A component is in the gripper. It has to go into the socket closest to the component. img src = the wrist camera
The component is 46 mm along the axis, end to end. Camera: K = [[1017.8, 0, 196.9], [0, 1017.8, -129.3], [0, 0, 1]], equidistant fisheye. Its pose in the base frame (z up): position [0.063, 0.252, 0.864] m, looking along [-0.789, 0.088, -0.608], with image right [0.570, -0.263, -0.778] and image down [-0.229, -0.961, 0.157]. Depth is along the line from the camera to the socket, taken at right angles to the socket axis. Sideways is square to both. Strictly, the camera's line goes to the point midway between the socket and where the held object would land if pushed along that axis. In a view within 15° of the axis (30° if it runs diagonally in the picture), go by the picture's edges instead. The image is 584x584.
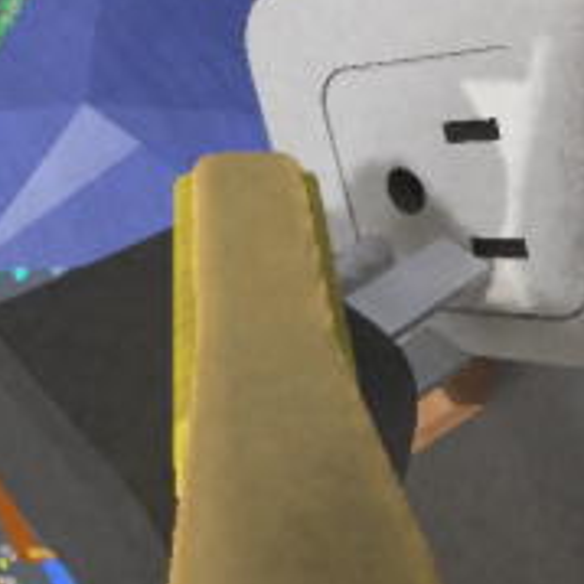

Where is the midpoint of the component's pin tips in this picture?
(422, 276)
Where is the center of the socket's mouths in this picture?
(446, 191)
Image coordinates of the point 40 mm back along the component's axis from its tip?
(103, 465)
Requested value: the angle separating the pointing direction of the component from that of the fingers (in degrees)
54 deg
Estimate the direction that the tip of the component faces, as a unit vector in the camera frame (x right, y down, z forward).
[0.79, -0.20, 0.57]
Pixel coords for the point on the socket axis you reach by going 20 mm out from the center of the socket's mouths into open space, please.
(308, 270)
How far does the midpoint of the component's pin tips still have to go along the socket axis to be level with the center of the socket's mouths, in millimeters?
2.3 mm
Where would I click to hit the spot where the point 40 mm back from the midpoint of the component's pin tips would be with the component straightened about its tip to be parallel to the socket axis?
(108, 456)
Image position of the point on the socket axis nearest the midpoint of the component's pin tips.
(433, 199)
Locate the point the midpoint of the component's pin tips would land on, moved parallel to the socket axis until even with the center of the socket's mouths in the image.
(435, 268)
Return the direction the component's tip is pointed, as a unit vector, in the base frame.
[0.05, 0.04, -1.00]
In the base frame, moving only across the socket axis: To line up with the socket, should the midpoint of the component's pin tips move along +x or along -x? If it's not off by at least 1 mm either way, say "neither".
+x
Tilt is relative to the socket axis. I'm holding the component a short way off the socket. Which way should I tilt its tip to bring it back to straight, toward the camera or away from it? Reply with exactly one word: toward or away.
away
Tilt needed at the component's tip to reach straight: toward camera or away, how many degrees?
Away, 3°
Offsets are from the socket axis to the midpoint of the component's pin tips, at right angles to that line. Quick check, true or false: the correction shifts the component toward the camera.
True
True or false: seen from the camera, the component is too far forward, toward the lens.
False
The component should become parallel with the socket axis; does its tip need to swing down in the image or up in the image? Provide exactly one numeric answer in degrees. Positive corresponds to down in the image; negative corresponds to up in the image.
1
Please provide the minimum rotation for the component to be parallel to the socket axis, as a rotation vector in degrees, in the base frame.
[-2, 3, 0]
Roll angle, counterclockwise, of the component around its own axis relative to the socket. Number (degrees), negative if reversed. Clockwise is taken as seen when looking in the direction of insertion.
-28
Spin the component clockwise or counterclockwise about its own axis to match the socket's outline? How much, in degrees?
Counterclockwise, 28 deg
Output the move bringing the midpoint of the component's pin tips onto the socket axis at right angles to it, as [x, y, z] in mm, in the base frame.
[4.3, 9.1, 0.0]
